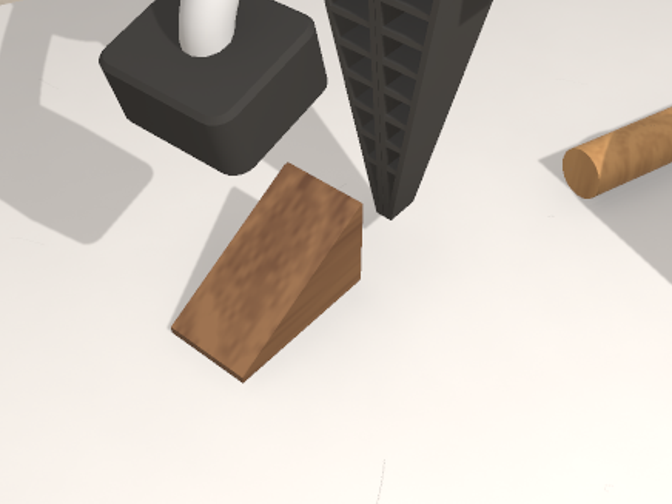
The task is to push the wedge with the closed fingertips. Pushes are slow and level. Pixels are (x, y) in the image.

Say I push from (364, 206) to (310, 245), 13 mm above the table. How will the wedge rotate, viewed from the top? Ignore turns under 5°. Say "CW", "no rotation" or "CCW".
no rotation
